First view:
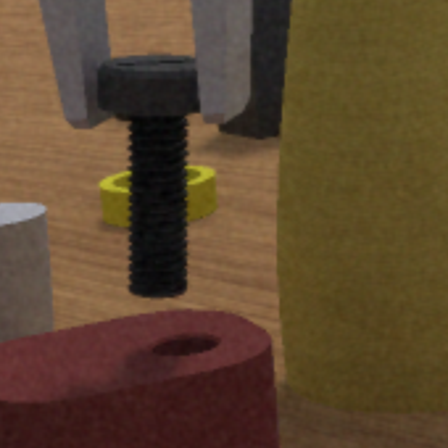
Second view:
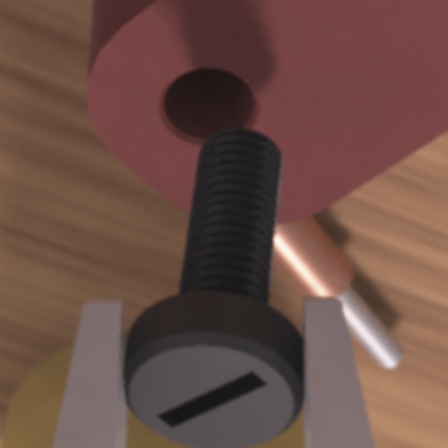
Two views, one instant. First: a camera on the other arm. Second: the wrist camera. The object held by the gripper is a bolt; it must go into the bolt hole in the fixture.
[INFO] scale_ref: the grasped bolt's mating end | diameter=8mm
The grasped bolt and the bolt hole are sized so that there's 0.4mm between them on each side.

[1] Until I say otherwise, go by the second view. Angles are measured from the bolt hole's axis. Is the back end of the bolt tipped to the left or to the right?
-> left
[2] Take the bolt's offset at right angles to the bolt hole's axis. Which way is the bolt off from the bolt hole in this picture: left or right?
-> right
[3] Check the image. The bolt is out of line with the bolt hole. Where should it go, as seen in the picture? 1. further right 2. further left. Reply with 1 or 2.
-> 2
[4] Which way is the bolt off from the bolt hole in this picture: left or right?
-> right
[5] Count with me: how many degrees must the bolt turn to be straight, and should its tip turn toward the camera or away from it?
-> 2 degrees, away from the camera.
